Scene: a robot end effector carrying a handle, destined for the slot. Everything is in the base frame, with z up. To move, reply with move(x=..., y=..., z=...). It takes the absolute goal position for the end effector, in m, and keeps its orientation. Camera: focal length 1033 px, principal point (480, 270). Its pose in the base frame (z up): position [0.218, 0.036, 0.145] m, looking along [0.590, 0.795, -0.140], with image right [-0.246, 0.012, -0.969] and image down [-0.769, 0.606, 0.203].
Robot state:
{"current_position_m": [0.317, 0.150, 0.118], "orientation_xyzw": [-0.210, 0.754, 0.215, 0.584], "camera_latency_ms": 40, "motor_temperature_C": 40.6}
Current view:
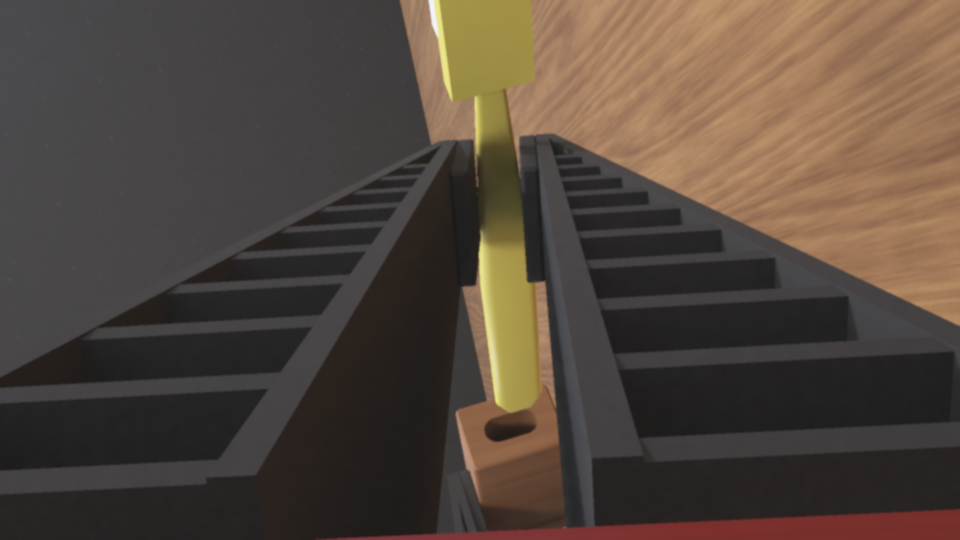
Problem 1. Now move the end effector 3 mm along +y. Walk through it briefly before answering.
Now at [0.317, 0.150, 0.118]
Move by [0.000, 0.003, 0.000]
x: 0.317 + 0.000 = 0.317
y: 0.150 + 0.003 = 0.153
z: 0.118 + 0.000 = 0.118
Answer: move(x=0.317, y=0.153, z=0.118)

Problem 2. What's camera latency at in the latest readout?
40 ms

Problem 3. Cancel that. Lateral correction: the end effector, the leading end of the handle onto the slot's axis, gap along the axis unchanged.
move(x=0.319, y=0.150, z=0.120)
